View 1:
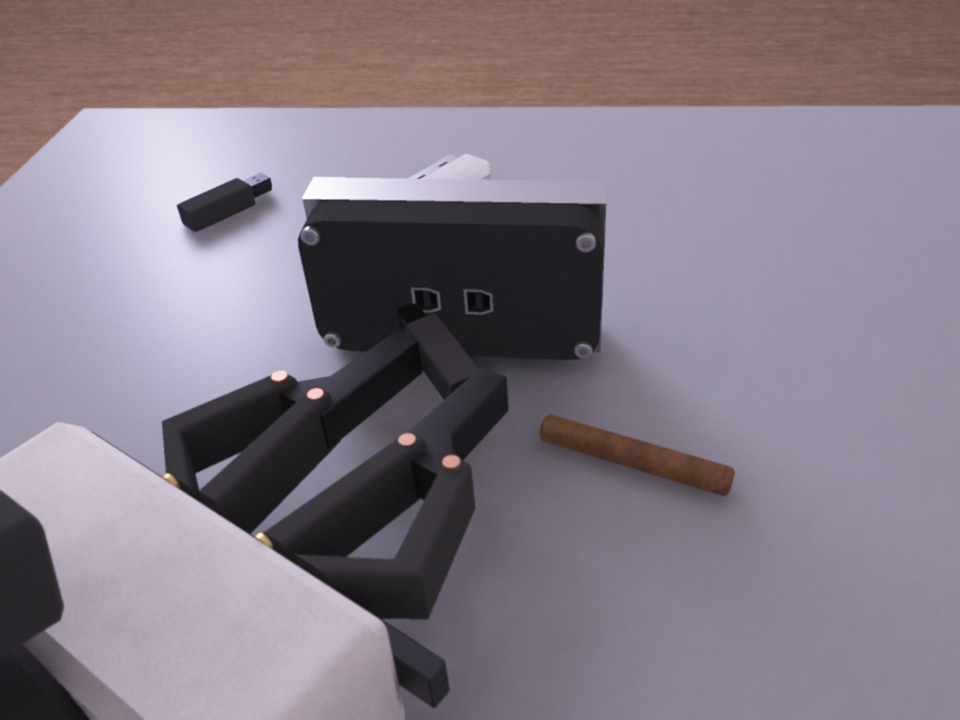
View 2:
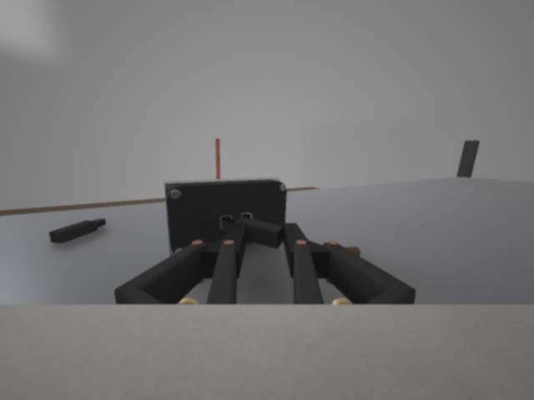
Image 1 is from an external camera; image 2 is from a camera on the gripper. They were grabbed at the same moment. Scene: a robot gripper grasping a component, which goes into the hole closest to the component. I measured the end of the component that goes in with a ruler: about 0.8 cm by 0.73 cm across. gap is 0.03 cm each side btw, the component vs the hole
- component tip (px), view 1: (408, 313)
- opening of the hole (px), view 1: (426, 300)
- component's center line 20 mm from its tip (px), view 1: (433, 347)
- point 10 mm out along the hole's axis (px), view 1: (421, 318)
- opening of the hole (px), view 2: (226, 221)
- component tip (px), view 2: (225, 223)
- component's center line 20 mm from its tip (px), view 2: (247, 229)
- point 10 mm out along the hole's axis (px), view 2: (230, 225)
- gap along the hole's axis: 0.010 m
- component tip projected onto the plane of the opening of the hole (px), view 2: (221, 219)
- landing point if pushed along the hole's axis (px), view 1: (413, 295)

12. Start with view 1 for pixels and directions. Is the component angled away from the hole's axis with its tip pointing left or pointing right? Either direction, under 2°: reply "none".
left

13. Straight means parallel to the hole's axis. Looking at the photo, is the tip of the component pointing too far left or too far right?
It's pointing too far left.

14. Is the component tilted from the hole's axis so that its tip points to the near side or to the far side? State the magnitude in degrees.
11° to the far side

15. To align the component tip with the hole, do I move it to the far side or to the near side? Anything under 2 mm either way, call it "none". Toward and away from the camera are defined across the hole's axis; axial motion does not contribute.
none

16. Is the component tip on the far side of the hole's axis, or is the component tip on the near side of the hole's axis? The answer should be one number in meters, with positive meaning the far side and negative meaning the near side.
-0.001

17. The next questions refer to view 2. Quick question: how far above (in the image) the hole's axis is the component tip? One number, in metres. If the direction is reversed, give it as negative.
0.002

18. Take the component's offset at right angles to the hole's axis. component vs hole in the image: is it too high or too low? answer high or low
high
